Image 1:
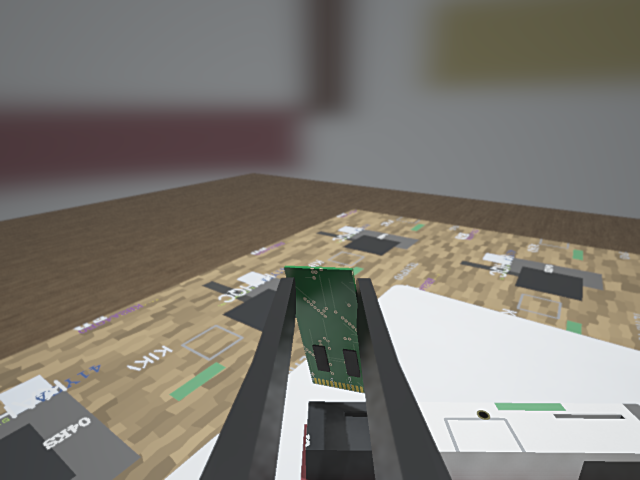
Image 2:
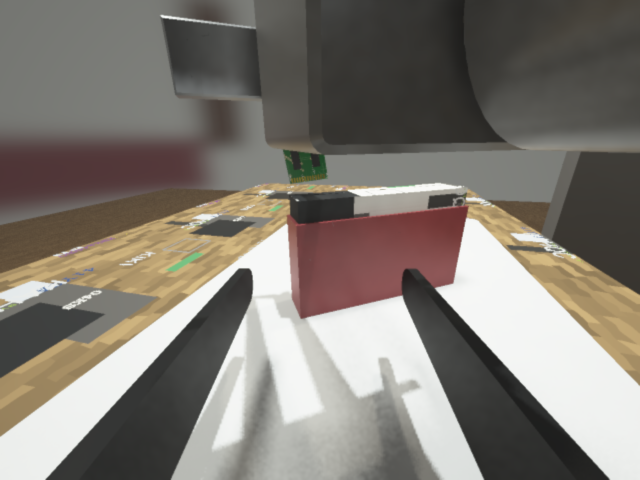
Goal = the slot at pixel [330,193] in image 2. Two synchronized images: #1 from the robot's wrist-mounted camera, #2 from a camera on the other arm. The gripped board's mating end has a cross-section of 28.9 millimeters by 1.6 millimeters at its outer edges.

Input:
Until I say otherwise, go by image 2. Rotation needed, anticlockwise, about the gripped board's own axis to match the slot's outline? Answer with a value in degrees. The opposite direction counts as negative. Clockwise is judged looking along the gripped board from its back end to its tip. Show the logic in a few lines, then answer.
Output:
Across its tip, its midline runs from x=290, y=183 to x=328, y=178
Matched to the slot, that would run from x=290, y=185 to x=326, y=176
So it's rolled about 24° clockwise
=> 24
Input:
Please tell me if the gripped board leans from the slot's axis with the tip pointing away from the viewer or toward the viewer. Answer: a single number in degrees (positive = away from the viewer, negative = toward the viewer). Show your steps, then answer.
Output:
If it were straight, the gripped board would be seen about 82° from end-on
It's seen about 76° from end-on
Its back end leans 82 - 76 = 6° toward the viewer, so its tip points away from the viewer
=> 6
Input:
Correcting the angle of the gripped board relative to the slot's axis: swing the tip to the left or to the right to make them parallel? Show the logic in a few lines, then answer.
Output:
Tip at x=309, y=181
20 mm back along its center line: x=304, y=153
If it were straight, that would be at x=308, y=153
The difference has a component of 4.2 px to the left
At about 1.39 px/mm, that's 4.2 / 1.39 = 3.0 mm
Its back end leans asin(3.0 / 20) = 9° that way, so its tip points to the right
=> Left
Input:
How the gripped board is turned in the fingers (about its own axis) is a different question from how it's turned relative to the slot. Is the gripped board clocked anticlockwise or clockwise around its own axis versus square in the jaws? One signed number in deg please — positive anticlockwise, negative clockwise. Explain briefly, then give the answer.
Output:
Across its tip, its midline runs from x=290, y=183 to x=328, y=178
Square in the fingers, that would run from x=290, y=185 to x=326, y=176
So it's rolled about 23° clockwise
=> -23
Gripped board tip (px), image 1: x=342, y=388
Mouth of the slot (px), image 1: x=378, y=414
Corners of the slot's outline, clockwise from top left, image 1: x=344, y=411, x=411, y=412, x=413, y=416, x=344, y=415
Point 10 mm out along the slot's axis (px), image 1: x=379, y=395
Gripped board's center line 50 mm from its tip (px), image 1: x=321, y=291
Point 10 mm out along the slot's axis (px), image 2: x=330, y=180
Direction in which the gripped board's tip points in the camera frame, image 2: [0.16, 0.87, 0.46]
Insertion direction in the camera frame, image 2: [0.01, 0.93, 0.36]
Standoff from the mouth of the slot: 9.5 mm
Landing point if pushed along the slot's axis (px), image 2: x=309, y=193
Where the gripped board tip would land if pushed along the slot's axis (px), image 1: x=342, y=405
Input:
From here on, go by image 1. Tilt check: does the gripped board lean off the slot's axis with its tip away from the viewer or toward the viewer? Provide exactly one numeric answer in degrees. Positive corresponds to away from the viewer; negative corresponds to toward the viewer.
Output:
4
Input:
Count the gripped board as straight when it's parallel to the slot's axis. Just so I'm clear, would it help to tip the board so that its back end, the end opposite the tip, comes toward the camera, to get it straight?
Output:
No
